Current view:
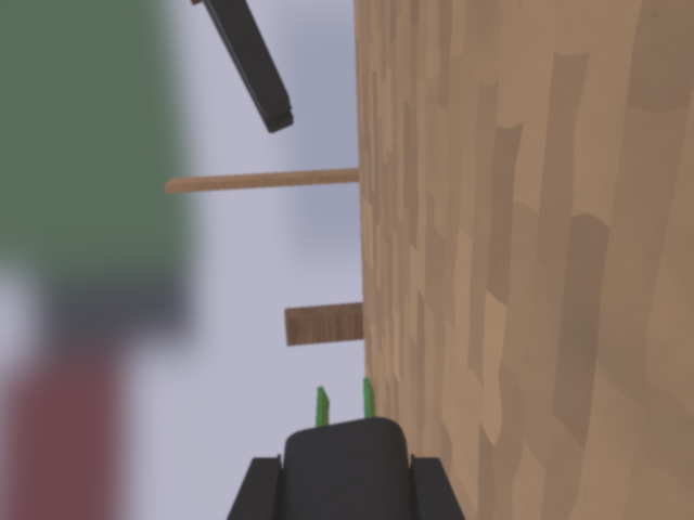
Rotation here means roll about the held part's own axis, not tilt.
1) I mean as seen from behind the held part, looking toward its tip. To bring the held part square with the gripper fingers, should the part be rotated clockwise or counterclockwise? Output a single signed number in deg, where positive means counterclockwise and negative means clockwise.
-16
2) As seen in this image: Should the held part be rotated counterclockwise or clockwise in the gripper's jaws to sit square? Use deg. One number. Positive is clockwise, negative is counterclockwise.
16
